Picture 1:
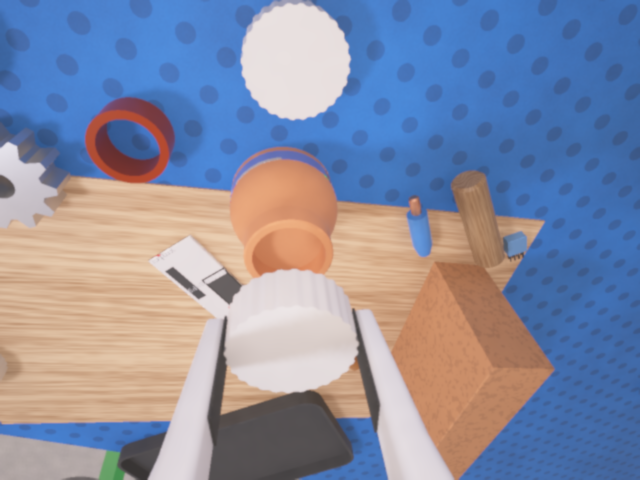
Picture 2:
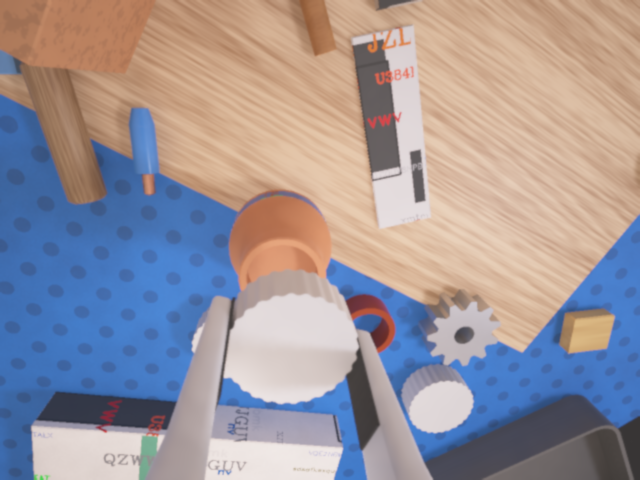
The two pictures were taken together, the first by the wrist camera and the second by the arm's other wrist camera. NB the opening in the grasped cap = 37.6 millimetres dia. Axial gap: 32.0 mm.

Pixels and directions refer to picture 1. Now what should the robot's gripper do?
Move the grasped cap 1.7 mm right and 0.9 mm away from the camera. Then guide it straight on.
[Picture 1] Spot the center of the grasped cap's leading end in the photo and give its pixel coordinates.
[290, 315]
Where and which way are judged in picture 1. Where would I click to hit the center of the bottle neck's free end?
[289, 258]
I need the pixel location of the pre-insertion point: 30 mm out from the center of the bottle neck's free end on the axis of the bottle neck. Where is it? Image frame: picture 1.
[295, 312]
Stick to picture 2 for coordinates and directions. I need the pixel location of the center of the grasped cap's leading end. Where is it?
[289, 322]
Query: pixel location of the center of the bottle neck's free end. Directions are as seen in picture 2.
[282, 278]
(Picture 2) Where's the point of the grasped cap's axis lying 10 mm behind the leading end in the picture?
[291, 340]
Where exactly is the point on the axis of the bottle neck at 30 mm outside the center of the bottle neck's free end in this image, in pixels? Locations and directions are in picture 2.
[284, 316]
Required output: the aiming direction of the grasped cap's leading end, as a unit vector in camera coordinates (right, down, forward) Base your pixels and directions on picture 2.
[-0.13, -0.39, 0.91]
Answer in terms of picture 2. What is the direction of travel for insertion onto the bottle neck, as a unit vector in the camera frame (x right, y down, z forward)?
[-0.10, -0.36, 0.93]
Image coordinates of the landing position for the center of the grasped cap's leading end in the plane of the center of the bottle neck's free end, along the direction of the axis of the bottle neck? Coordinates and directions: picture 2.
[286, 281]
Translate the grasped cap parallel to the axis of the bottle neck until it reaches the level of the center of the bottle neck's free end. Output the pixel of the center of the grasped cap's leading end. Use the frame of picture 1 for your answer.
[285, 256]
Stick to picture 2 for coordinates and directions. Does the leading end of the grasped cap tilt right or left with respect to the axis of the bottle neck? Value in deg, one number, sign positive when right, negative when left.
-1
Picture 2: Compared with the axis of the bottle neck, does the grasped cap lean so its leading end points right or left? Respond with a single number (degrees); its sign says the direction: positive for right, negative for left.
-1
